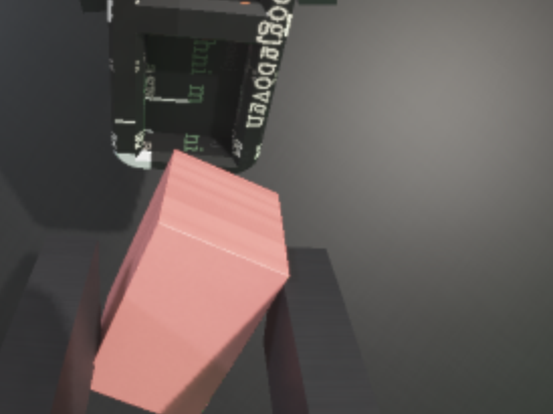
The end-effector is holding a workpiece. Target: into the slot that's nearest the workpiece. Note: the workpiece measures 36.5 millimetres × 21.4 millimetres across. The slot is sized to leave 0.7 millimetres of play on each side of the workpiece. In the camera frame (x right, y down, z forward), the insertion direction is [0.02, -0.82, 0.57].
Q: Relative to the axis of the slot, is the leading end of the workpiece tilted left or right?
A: Right
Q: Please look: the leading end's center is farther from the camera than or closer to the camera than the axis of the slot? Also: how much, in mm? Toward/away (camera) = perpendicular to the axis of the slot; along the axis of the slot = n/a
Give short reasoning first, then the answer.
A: Leading end at (188, 247), slot at (192, 107)
Gap along the axis ≈ 35.0 mm
Pushed straight in, it lands at (195, 119)
Its miss has a component of 11.9 px farther from the camera
Scale that way ≈ 2.99 px/mm
Offset = 11.9 / 2.99 = 4.0 mm
Answer: Farther, 4.0 mm
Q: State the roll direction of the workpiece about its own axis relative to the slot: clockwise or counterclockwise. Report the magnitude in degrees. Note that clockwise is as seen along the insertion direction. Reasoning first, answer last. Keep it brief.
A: Across its leading end, its midline runs from (138, 227) to (236, 266)
Matched to the slot, that would run from (135, 241) to (241, 253)
So it's rolled about 18° clockwise
Answer: Clockwise, 18 deg
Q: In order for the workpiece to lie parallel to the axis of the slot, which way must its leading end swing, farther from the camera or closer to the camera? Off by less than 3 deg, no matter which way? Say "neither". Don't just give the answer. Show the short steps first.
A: If it were straight, the workpiece would be seen about 58° from end-on
It's seen about 31° from end-on
Its tail end leans 58 - 31 = 27° closer to the camera, so its leading end points farther from the camera
Answer: Closer
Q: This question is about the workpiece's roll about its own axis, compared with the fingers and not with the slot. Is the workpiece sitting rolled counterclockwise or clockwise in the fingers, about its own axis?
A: Clockwise
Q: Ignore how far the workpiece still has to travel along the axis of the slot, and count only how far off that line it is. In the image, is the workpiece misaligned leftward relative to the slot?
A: No
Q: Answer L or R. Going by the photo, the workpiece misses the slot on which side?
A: R
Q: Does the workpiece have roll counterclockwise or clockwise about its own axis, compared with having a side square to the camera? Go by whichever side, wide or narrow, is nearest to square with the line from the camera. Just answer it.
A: Clockwise
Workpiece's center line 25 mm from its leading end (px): (179, 323)
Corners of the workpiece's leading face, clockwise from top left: (174, 149), (277, 193), (200, 330), (108, 294)
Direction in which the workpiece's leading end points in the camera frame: [0.02, -0.47, 0.88]
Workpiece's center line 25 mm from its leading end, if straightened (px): (182, 364)
